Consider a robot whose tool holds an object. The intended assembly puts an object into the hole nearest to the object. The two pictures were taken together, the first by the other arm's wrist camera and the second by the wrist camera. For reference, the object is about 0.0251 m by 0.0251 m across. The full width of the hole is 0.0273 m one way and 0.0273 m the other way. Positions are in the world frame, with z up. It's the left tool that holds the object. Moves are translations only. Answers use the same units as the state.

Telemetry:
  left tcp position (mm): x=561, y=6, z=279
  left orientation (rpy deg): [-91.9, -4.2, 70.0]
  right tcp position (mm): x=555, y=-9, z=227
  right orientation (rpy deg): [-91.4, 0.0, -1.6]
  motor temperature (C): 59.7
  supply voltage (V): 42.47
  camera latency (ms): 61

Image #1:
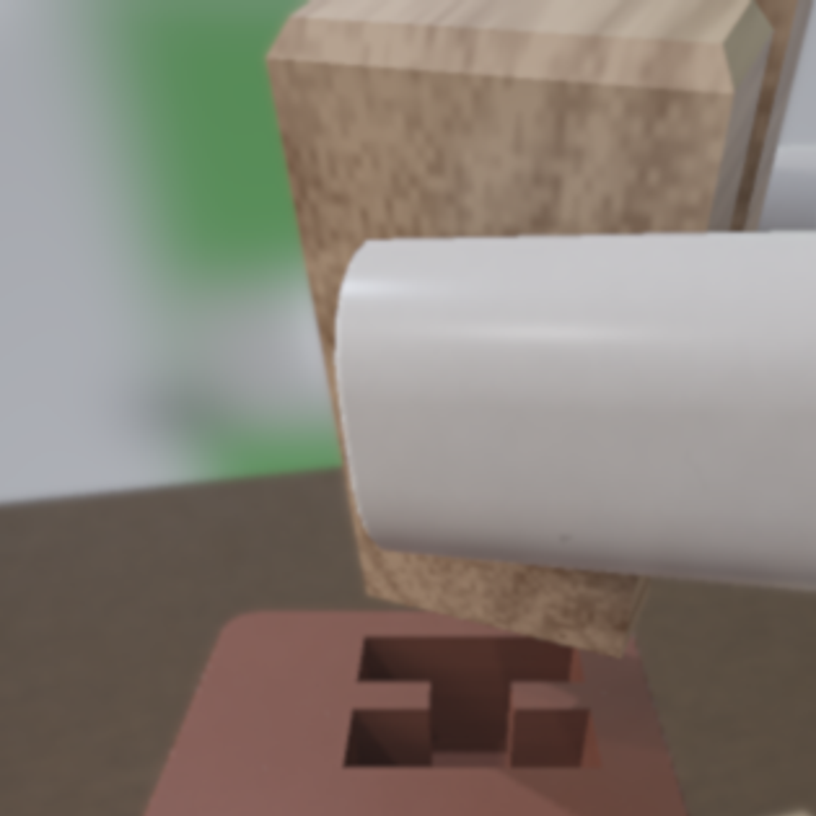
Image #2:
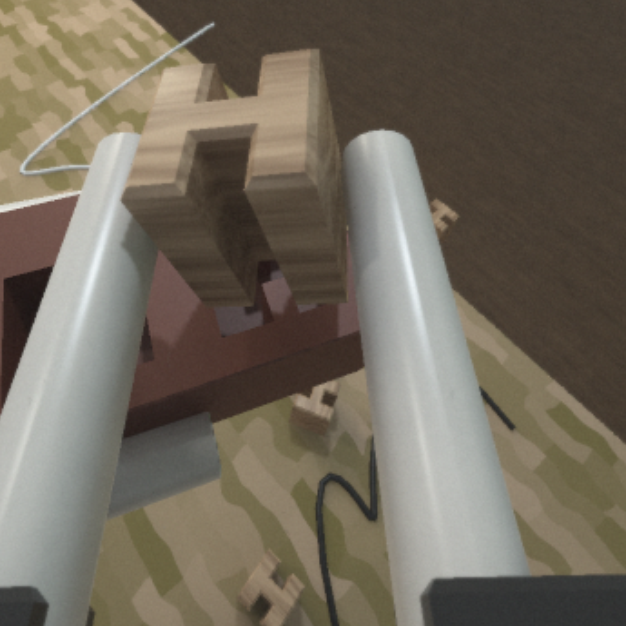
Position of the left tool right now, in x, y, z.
x=561, y=6, z=279
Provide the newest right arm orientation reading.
[-91.4, 0.0, -1.6]
